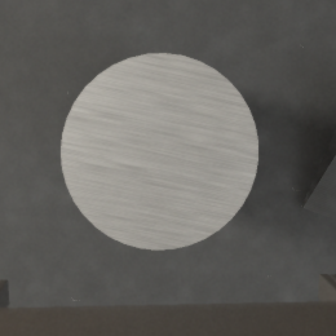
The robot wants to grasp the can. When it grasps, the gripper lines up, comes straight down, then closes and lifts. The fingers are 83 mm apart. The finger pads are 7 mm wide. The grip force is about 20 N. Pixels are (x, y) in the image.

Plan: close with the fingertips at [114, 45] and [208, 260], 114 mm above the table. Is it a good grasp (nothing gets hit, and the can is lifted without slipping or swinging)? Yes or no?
Yes
